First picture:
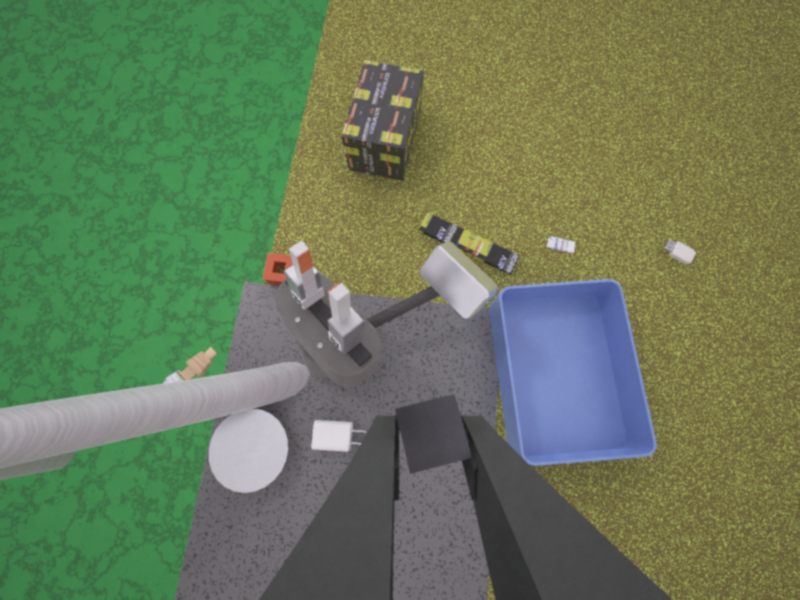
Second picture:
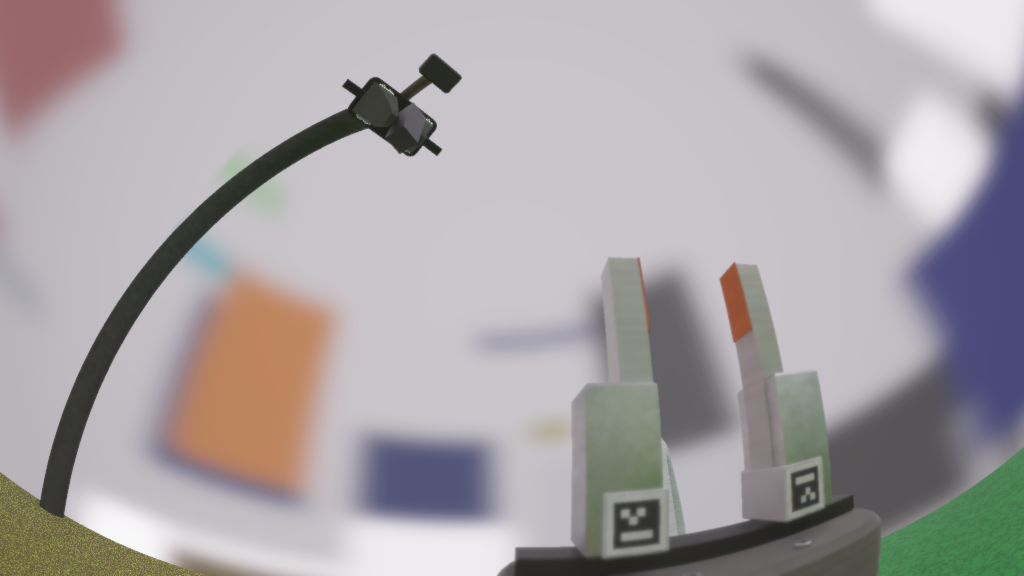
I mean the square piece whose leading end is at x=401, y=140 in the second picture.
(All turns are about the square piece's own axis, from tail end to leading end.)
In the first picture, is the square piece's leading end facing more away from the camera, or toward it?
Away

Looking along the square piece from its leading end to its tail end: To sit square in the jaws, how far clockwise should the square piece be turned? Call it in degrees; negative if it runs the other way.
-14

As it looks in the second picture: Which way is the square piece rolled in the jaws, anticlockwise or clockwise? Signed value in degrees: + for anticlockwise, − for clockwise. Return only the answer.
-14

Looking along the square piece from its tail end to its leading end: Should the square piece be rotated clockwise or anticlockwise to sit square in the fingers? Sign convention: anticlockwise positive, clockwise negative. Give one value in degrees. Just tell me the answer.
-14

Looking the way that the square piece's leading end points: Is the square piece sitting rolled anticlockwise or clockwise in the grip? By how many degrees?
Anticlockwise, 14°
